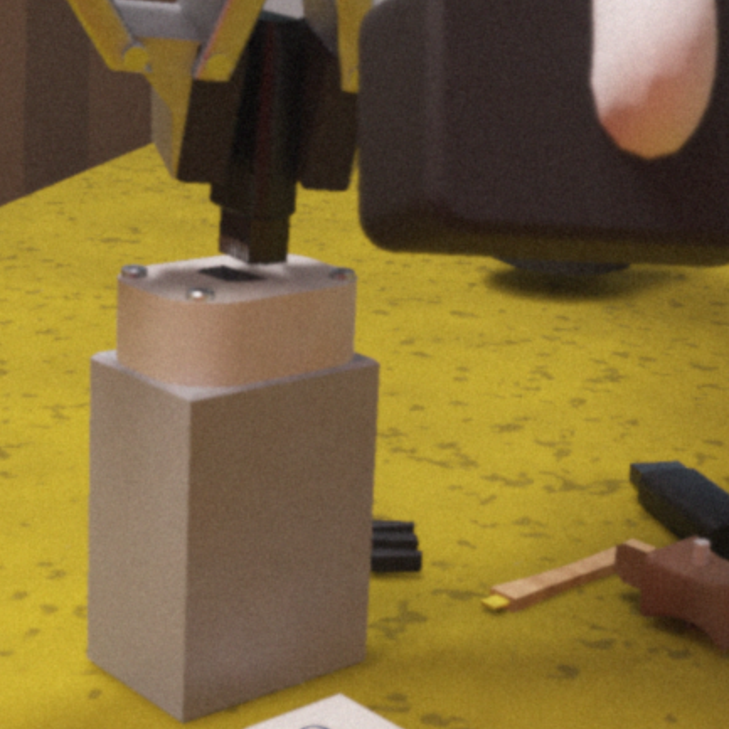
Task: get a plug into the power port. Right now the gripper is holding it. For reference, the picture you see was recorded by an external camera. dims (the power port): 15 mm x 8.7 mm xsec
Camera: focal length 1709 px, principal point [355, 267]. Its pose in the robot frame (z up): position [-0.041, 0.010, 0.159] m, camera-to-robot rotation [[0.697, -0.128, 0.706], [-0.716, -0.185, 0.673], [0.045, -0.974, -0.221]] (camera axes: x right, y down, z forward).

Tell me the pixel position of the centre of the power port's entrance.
[229, 274]
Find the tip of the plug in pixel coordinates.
[249, 256]
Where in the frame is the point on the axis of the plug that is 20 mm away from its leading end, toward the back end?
[254, 157]
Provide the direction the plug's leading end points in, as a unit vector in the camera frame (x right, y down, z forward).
[-0.07, 0.96, 0.28]
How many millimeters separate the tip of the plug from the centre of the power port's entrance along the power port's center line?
3.7 mm
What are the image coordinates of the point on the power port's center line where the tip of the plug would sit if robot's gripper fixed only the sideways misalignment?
[229, 255]
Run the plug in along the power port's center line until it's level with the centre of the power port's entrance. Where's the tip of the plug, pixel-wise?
[248, 274]
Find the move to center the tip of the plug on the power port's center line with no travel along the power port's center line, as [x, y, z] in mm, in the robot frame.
[-3.0, 2.5, 0.0]
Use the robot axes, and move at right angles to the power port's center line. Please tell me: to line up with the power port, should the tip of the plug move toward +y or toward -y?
+y
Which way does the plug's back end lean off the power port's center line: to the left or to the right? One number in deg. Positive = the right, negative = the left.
+1.3
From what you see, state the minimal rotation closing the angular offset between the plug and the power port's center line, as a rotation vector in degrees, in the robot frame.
[-4, 2, 0]
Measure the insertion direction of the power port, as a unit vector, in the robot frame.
[0.00, 0.00, -1.00]
